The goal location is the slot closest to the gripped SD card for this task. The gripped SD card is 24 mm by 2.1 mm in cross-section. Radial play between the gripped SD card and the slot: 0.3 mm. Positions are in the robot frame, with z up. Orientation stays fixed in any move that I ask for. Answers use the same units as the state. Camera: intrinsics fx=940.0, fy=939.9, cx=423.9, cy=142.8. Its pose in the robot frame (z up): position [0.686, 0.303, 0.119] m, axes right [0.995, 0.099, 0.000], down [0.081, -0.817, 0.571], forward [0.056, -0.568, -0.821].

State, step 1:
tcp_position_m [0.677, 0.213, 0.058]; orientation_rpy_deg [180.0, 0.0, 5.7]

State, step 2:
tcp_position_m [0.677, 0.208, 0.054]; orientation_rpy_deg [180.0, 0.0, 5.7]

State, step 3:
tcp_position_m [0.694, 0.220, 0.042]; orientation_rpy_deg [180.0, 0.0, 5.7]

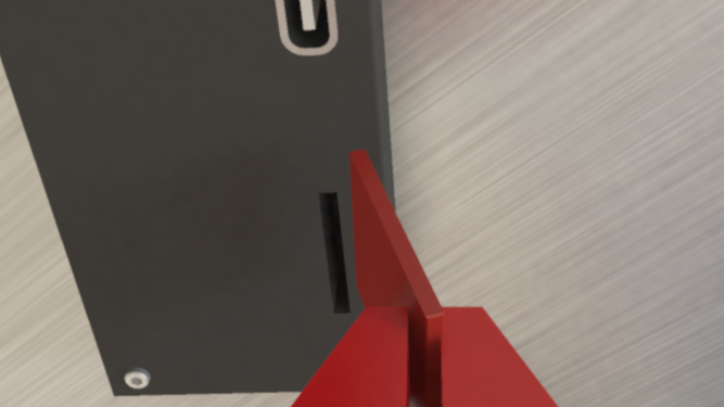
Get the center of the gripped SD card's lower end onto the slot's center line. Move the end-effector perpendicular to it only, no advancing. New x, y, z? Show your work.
Now at [0.694, 0.220, 0.042]
Move by [-0.003, -0.014, 0.000]
x: 0.694 - 0.003 = 0.691
y: 0.220 - 0.014 = 0.206
z: 0.042 + 0.000 = 0.042
So: [0.691, 0.206, 0.042]
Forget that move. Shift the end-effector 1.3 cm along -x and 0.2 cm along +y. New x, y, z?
[0.681, 0.222, 0.042]
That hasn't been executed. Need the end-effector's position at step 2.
[0.677, 0.208, 0.054]
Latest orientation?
[180.0, 0.0, 5.7]
